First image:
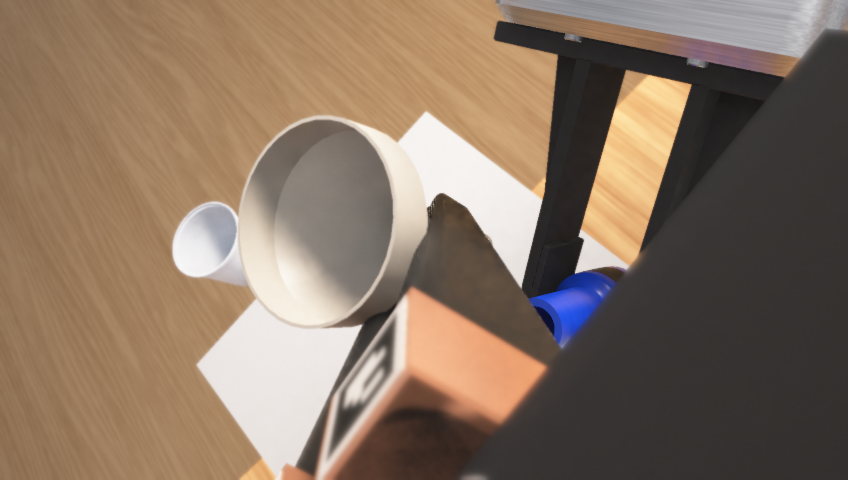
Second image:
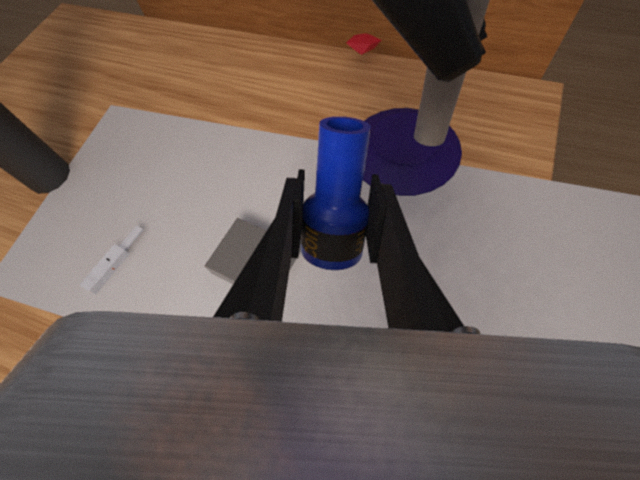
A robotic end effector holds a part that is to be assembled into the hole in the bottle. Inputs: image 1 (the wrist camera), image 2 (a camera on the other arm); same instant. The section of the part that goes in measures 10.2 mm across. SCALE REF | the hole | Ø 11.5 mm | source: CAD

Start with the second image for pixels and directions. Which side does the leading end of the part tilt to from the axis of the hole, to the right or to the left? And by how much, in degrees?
1.2 degrees right

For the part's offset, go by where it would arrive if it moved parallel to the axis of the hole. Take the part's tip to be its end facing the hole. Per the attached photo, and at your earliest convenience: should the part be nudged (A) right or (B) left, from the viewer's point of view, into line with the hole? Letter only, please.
B

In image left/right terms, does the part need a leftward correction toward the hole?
Yes

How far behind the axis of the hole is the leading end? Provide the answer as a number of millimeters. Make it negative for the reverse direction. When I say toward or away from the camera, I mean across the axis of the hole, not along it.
-11.3

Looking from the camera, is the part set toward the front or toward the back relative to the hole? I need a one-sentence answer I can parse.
It is set toward the front.

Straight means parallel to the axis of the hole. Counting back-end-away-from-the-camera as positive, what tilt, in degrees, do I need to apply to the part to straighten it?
10.6 degrees

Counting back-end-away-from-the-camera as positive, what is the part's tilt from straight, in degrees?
-10.6 degrees
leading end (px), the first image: (480, 247)
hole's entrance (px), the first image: (536, 326)
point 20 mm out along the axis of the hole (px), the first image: (495, 339)
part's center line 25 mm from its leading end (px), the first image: (432, 239)
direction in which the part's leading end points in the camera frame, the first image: [0.55, 0.08, 0.83]
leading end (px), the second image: (429, 137)
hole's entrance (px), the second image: (345, 124)
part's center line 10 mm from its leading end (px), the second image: (438, 102)
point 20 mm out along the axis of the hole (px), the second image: (352, 53)
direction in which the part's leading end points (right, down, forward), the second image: [0.00, 0.68, 0.73]
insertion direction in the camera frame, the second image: [-0.06, 0.80, 0.60]
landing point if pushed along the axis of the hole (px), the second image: (426, 148)
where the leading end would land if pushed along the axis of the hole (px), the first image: (486, 246)

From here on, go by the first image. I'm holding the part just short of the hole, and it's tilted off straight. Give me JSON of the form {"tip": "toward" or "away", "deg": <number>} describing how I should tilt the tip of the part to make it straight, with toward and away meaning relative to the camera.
{"tip": "toward", "deg": 8.2}

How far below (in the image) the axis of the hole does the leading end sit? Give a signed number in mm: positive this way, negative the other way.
-25.0

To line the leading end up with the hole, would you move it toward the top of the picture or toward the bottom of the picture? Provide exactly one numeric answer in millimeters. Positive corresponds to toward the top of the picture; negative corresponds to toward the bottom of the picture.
-25.0
